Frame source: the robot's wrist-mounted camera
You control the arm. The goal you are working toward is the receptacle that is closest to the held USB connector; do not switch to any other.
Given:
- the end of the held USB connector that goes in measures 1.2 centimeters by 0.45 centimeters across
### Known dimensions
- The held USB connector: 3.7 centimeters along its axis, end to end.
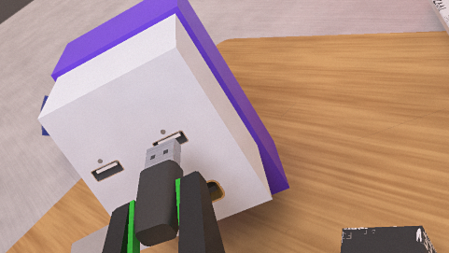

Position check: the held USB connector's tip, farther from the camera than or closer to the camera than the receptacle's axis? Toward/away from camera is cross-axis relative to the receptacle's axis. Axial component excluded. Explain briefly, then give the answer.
Tip at (163, 147), receptacle at (170, 142)
Gap along the axis ≈ 12.2 mm
Pushed straight in, it lands at (164, 128)
Its miss has a component of 13.5 px closer to the camera
Scale that way ≈ 2.22 px/mm
Offset = 13.5 / 2.22 = 6.1 mm
Final answer: closer

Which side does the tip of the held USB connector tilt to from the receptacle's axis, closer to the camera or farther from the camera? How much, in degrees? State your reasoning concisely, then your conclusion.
Tip at (163, 147)
30 mm back along its center line: (157, 216)
If it were straight, that would be at (162, 206)
The difference has a component of 10.5 px farther from the camera
At about 2.65 px/mm, that's 10.5 / 2.65 = 4.0 mm
Its tail end leans asin(4.0 / 30) = 8° that way, so its tip points closer to the camera
Final answer: 8° closer

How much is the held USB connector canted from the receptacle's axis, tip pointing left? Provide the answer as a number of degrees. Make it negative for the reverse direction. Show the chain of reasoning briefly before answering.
Tip at (163, 147)
30 mm back along its center line: (157, 216)
If it were straight, that would be at (162, 206)
The difference has a component of 4.5 px left
At about 3.34 px/mm, that's 4.5 / 3.34 = 1.3 mm
Its tail end leans asin(1.3 / 30) = 2° that way, so its tip points right
Final answer: -2

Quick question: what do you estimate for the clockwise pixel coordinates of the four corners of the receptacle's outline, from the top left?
(152, 143), (181, 130), (188, 140), (159, 153)

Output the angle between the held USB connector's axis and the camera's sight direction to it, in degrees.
43
